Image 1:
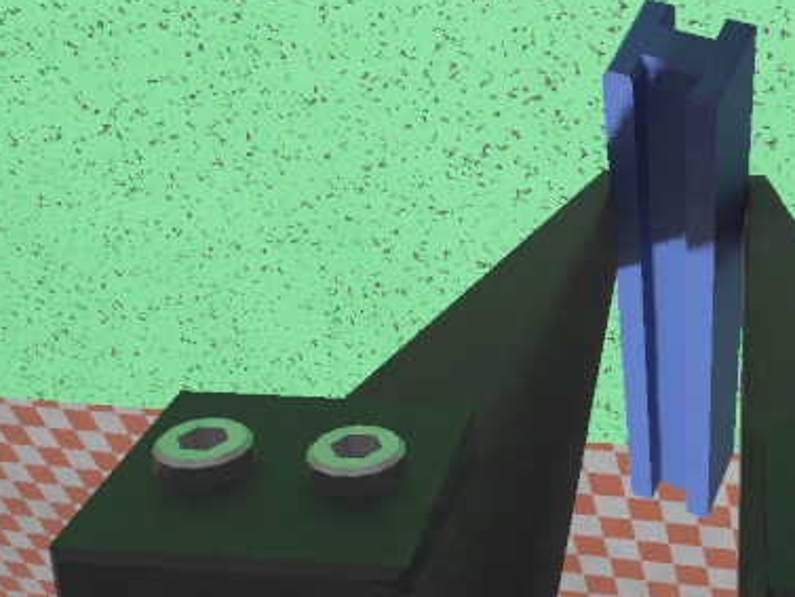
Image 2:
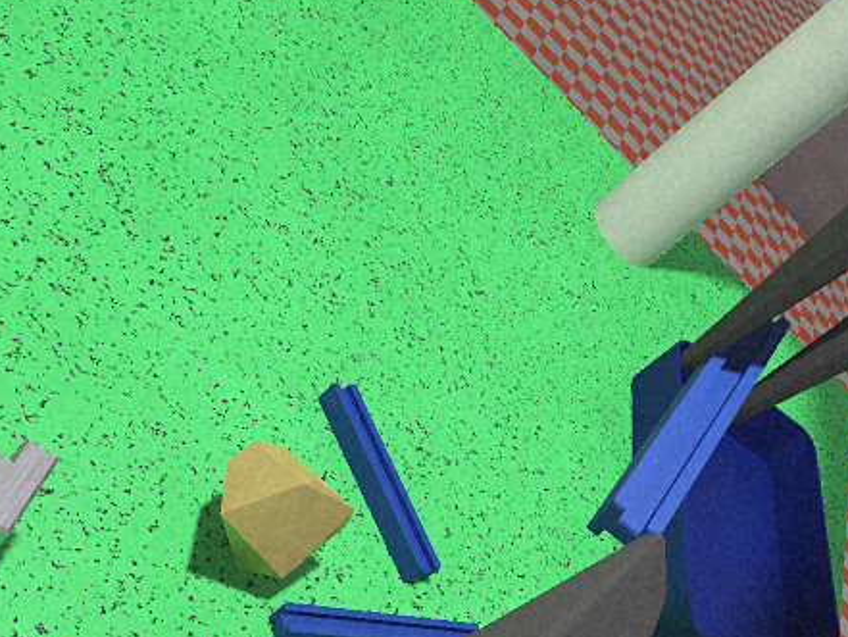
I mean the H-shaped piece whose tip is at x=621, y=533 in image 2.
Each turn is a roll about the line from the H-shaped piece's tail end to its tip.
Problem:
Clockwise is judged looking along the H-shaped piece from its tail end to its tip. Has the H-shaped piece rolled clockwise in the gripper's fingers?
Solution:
yes

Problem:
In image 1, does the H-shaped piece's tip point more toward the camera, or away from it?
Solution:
away
